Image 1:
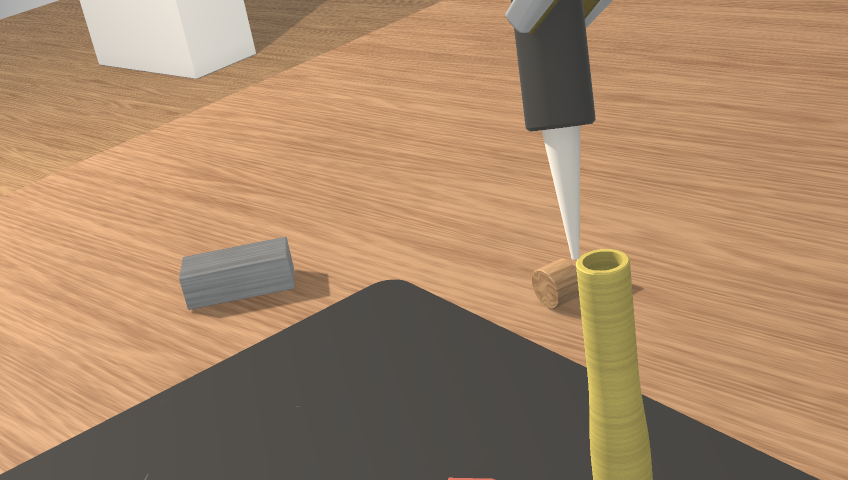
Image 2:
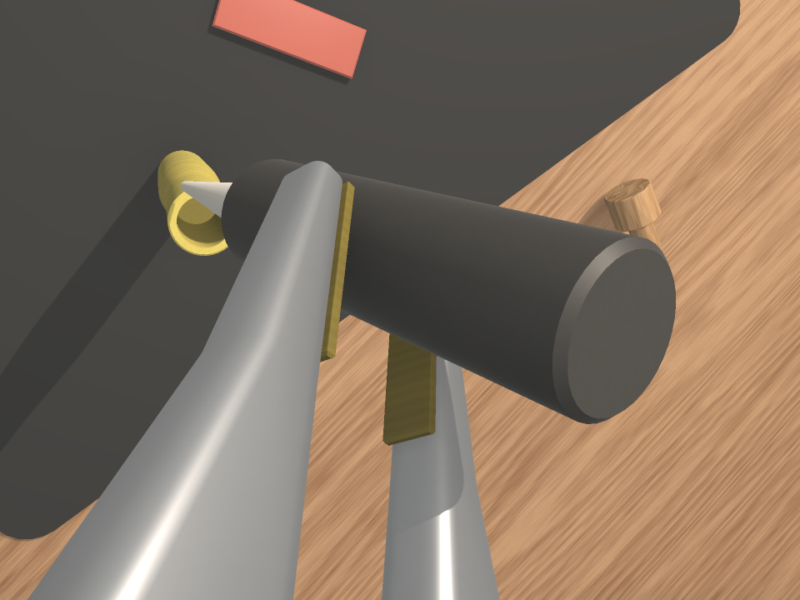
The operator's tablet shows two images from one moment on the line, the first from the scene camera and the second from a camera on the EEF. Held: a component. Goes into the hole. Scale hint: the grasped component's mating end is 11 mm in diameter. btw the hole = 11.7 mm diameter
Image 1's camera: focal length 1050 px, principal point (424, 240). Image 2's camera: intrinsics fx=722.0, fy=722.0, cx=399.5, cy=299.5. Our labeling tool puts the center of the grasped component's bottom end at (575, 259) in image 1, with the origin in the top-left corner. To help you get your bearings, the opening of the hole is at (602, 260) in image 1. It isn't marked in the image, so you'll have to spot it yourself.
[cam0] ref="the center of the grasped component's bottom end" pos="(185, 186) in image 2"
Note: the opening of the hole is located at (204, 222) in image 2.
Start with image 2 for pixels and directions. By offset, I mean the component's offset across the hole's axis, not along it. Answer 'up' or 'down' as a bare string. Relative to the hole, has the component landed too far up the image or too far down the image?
up
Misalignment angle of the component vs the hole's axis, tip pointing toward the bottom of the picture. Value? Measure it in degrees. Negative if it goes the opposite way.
-3
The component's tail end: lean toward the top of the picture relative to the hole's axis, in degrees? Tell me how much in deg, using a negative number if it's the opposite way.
-3
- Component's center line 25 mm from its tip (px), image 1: (565, 172)
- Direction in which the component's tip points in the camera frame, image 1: [0.13, 0.99, 0.10]
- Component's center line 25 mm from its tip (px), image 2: (238, 204)
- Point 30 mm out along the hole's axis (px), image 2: (213, 244)
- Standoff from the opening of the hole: 4.2 mm
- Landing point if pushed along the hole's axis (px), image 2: (184, 184)
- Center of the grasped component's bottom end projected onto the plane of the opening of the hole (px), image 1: (577, 271)
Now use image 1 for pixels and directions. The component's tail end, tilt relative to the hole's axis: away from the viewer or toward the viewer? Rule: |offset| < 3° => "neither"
Away
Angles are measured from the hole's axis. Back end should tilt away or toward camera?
toward
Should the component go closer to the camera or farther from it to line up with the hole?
Farther
